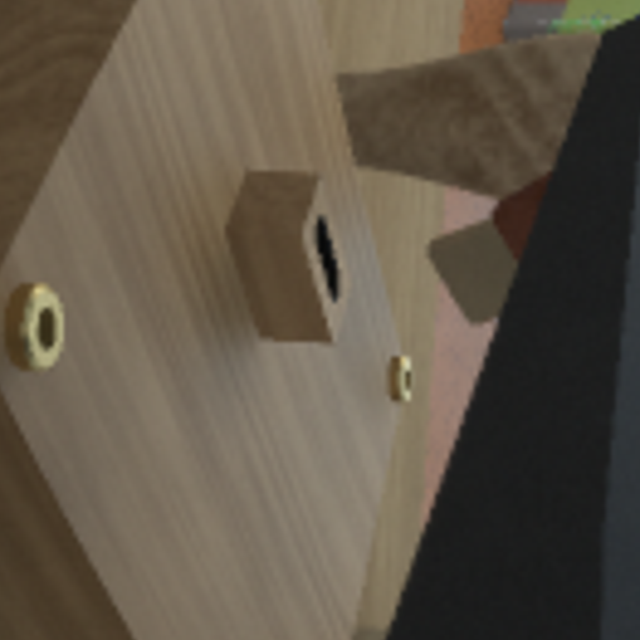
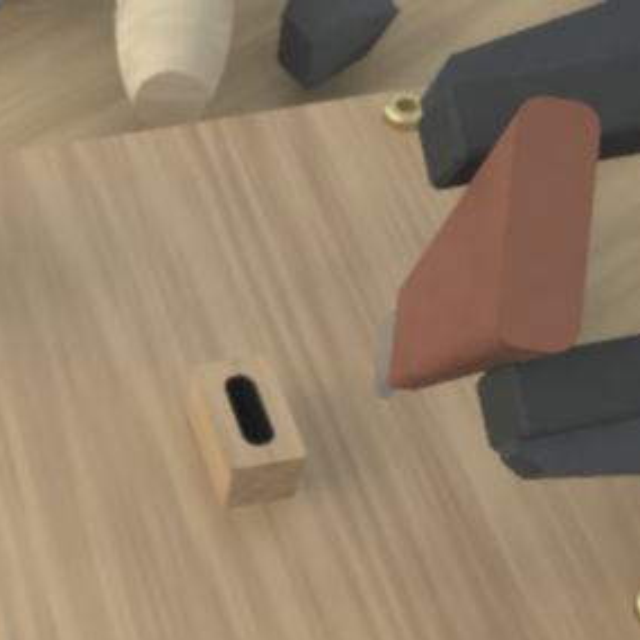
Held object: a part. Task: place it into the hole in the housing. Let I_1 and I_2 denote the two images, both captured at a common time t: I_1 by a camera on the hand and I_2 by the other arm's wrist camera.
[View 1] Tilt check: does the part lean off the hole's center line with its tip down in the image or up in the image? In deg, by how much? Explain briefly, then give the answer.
Tip at x=451, y=284
10 mm back along its center line: x=546, y=249
If it were straight, that would be at x=563, y=286
The difference has a component of 37.2 px up in the image
At about 11.47 px/mm, that's 37.2 / 11.47 = 3.2 mm
Its tail end leans asin(3.2 / 10) = 19° that way, so its tip points down in the image
Answer: 19° down
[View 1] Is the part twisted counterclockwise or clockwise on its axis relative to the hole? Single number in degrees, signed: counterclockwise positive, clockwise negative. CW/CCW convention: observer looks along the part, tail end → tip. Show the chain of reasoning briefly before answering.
Across its tip, its midline runs from x=427, y=244 to x=474, y=322
Matched to the hole, that would run from x=424, y=254 to x=477, y=313
So it's rolled about 19° clockwise
Answer: -19
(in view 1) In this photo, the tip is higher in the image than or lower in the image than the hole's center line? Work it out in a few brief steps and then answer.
Tip at x=451, y=284, hole at x=328, y=259
Gap along the axis ≈ 15.2 mm
Pushed straight in, it lands at x=287, y=278
Its miss has a component of 20.2 px down in the image
Scale that way ≈ 10.61 px/mm
Offset = 20.2 / 10.61 = 1.9 mm
Answer: lower
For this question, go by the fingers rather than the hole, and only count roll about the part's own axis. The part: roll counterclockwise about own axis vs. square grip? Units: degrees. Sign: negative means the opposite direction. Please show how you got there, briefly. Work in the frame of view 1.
Across its tip, its midline runs from x=427, y=244 to x=474, y=322
Square in the fingers, that would run from x=424, y=254 to x=477, y=313
So it's rolled about 19° clockwise
Answer: -19
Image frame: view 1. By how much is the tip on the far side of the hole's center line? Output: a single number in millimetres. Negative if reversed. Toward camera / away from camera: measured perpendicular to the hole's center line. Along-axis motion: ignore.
-12.7
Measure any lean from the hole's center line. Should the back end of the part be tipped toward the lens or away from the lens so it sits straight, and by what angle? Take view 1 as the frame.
Away from the lens, 18°
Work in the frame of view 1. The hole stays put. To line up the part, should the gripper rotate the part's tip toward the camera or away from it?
Rotate the tip 18° toward the camera.
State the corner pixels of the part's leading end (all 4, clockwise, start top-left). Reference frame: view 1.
x=431, y=239, x=478, y=317, x=471, y=328, x=424, y=250
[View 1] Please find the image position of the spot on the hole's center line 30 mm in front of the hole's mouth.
x=633, y=266
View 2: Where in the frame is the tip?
x=385, y=357
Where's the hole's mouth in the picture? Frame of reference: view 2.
x=249, y=409
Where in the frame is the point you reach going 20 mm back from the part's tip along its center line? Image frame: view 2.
x=456, y=299
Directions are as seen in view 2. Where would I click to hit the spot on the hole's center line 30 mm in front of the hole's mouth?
x=289, y=212
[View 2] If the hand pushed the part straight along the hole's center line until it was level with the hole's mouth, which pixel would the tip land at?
x=356, y=447
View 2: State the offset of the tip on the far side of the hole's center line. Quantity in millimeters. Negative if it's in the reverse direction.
-1.9
